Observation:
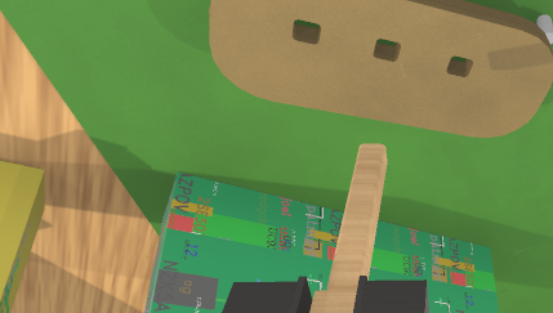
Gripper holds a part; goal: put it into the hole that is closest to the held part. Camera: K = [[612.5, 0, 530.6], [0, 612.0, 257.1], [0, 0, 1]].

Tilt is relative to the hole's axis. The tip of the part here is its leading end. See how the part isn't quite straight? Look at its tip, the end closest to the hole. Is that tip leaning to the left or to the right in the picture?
Right

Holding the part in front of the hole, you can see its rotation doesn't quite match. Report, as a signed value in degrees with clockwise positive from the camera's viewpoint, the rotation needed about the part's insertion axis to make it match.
+18 degrees

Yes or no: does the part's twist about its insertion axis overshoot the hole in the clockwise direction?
No

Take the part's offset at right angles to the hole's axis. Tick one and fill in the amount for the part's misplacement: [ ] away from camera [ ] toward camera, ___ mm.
Away from camera, 1.3 mm

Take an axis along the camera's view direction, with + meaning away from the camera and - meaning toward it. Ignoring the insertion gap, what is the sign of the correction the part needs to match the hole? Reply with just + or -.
-

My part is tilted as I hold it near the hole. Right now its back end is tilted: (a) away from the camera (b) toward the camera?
b

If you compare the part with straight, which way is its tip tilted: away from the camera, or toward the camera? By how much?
Away from the camera, 15 degrees

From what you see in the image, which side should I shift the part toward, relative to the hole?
The right
